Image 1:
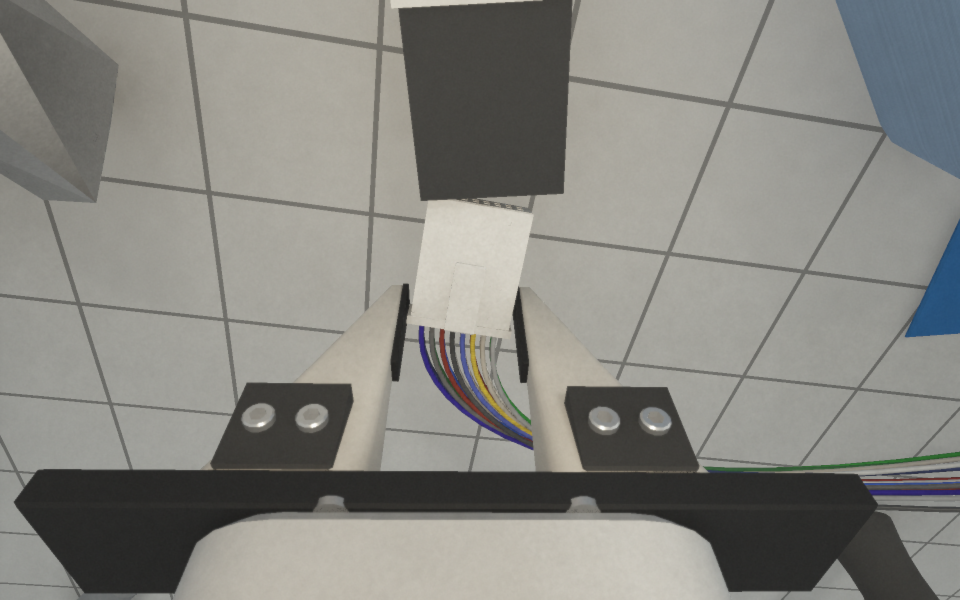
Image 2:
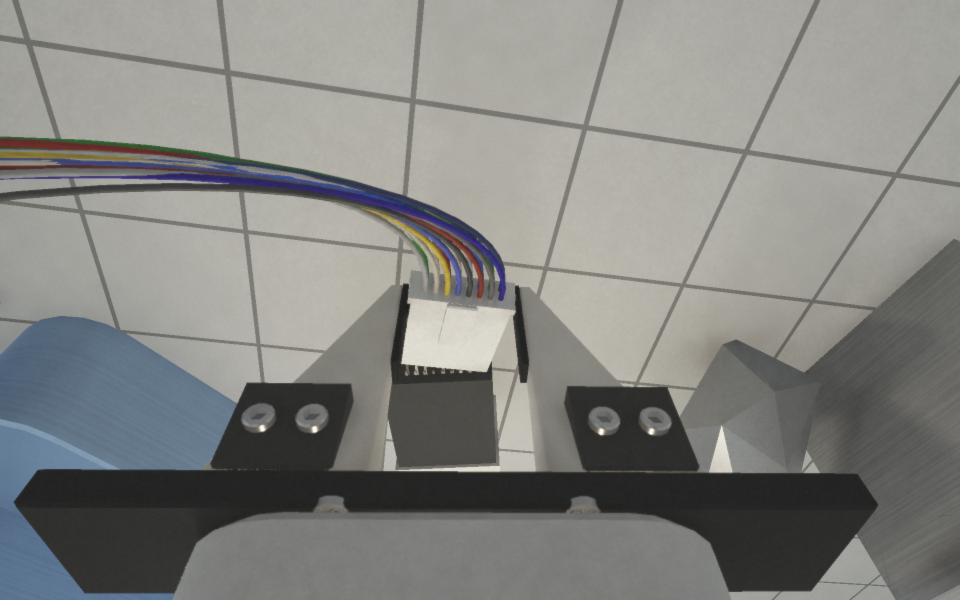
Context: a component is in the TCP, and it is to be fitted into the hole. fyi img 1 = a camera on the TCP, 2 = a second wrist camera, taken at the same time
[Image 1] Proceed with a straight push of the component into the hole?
Not yet. Swing the component's tail end 13 degrees right and 16 degrees farther from the camera, pivoting on its leading end. Move the component 2.3 mm right and 1.2 mm farther from the camera. Then slide it straight in.

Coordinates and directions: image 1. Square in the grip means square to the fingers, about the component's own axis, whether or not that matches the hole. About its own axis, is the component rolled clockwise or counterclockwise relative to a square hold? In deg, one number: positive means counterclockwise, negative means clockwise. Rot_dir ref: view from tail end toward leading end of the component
-1

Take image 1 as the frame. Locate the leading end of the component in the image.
[481, 201]

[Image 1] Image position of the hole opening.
[490, 183]

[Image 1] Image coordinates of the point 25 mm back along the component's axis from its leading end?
[462, 306]

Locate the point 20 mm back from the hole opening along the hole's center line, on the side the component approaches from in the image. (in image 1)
[493, 261]

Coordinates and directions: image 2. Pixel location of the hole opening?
[437, 363]

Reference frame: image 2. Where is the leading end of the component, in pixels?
[444, 356]

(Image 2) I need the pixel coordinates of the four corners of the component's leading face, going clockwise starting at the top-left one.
[403, 340], [486, 349], [486, 372], [400, 364]

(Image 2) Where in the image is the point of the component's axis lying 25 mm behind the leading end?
[459, 302]

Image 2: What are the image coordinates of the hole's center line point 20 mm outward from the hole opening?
[430, 306]

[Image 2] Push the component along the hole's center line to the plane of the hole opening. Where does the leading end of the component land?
[445, 366]

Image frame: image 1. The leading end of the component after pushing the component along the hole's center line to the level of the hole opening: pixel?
[480, 186]

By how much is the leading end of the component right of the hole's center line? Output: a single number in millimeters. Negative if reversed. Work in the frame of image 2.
2.1

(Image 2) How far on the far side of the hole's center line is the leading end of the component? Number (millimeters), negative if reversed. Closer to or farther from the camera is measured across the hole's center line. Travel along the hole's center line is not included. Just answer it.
-1.4
